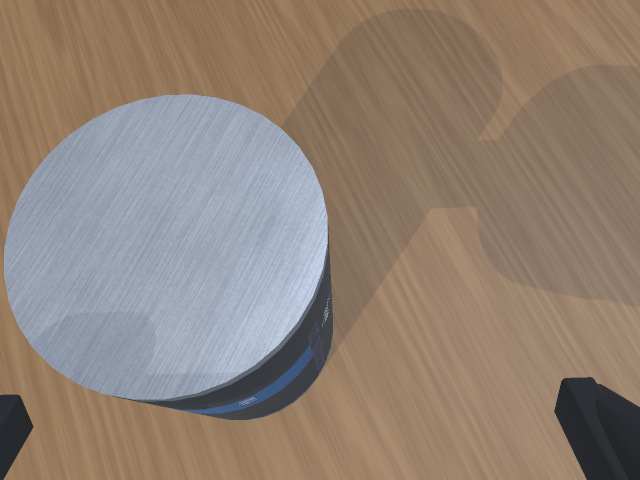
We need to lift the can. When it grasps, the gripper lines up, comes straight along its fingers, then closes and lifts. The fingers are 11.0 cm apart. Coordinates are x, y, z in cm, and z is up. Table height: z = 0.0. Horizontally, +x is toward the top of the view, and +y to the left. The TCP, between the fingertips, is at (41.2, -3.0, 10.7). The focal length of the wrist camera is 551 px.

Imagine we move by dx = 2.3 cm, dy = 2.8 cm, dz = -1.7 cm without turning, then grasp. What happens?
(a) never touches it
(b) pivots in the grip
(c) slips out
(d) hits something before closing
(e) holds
e
